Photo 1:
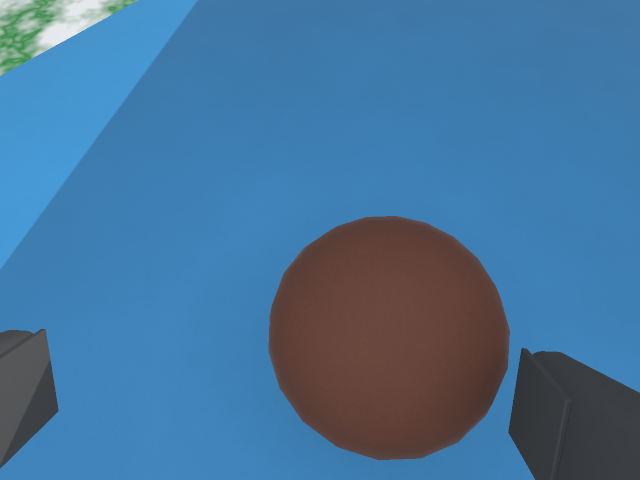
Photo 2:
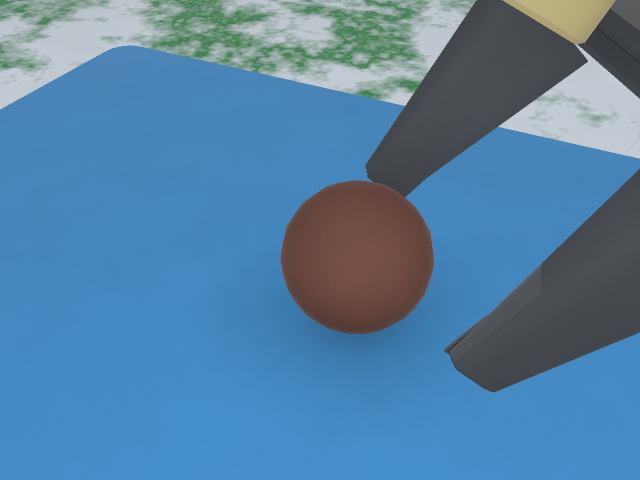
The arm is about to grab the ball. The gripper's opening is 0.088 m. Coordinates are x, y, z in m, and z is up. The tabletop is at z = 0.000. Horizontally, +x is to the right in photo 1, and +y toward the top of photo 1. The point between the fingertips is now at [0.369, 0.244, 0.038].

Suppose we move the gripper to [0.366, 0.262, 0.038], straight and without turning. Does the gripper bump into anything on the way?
Yes.

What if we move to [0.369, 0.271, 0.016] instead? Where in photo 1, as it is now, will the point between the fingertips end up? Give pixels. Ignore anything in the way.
[292, 295]

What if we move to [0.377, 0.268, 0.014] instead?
[322, 307]

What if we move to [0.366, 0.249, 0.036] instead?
[264, 359]

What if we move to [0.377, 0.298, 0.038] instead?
[321, 165]

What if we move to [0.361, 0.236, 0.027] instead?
[244, 436]
